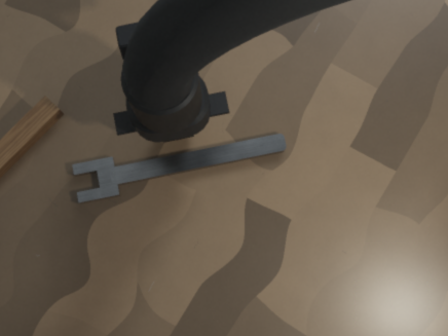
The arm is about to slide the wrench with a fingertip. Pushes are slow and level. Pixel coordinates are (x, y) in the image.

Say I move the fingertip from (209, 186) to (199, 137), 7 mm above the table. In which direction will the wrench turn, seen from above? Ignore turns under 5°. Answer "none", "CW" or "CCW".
CCW
